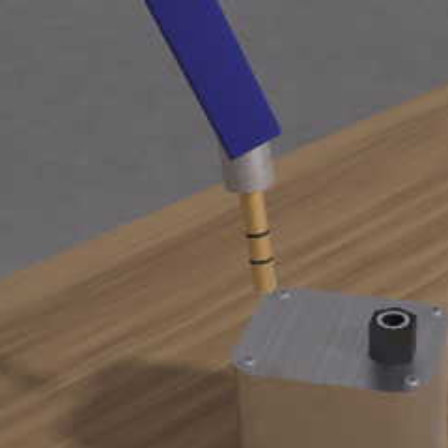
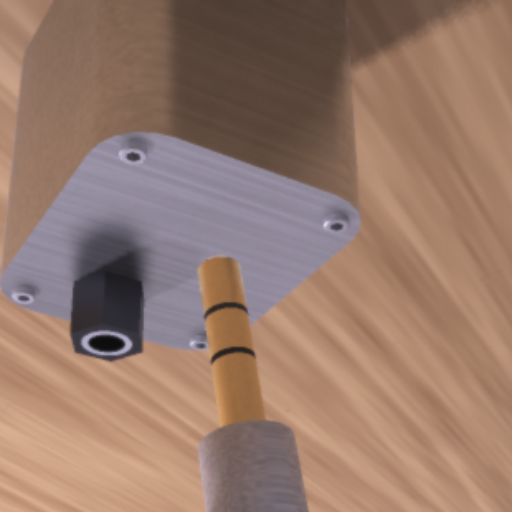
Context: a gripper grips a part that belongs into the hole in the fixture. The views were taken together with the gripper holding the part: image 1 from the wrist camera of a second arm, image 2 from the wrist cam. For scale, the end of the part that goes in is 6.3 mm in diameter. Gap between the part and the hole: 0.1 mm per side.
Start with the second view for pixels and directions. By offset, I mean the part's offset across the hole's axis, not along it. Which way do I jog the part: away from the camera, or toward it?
away
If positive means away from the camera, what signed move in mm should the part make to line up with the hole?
+32.0 mm
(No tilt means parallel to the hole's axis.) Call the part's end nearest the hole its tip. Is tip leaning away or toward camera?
away
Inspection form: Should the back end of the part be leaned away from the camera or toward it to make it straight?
The back end should be leaned 3.7° away from the camera.
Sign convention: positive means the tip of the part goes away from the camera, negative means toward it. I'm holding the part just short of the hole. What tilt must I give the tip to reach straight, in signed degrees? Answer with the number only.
-3.7
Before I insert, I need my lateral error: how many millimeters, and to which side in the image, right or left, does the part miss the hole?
17.5 mm, right
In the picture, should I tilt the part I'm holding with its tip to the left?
No
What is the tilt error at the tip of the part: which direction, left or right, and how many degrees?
Left, 7.2°
